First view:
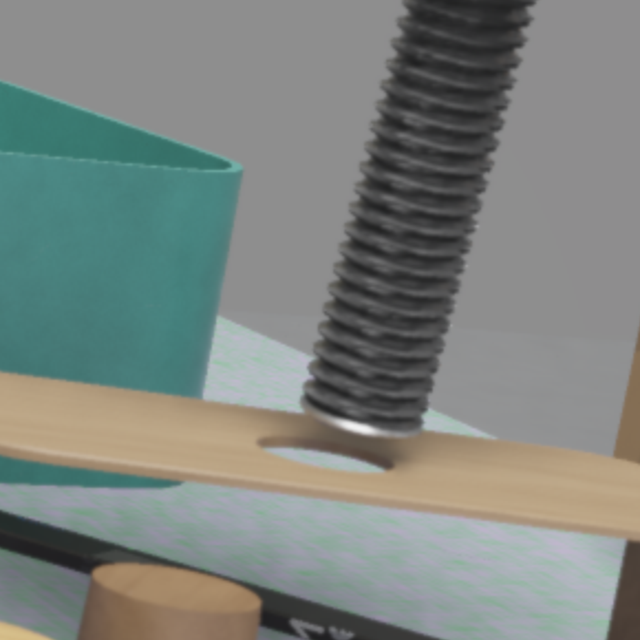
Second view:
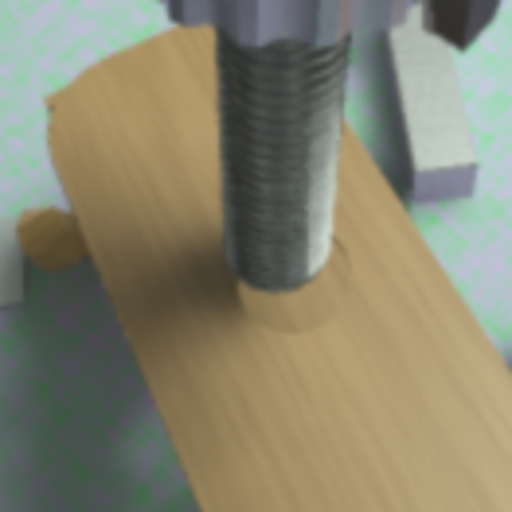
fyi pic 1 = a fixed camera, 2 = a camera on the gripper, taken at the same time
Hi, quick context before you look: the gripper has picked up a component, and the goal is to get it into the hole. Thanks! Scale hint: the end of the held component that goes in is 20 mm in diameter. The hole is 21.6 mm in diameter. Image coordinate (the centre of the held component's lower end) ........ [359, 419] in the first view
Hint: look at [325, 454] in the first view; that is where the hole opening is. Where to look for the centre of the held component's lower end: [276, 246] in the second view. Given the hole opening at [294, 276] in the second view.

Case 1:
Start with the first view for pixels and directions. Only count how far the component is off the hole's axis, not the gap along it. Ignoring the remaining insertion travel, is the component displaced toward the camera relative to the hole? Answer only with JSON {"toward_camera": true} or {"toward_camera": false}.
{"toward_camera": false}

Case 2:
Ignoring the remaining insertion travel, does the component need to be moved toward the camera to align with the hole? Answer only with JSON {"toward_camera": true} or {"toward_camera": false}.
{"toward_camera": true}

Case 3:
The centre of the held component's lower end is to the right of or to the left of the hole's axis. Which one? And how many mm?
4.1 mm right

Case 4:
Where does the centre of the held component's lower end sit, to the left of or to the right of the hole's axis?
right

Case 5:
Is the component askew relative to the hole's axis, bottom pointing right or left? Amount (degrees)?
4° left

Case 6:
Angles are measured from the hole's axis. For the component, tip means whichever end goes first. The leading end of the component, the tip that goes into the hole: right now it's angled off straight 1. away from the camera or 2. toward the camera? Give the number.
1
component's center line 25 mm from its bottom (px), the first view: [400, 264]
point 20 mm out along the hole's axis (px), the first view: [349, 326]
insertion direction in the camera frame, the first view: [-0.16, 0.96, 0.22]
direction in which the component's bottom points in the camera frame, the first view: [-0.20, 0.92, 0.32]
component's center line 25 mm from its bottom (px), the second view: [278, 174]
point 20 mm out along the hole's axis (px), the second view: [288, 232]
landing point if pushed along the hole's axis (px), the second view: [278, 259]
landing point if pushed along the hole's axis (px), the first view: [352, 456]
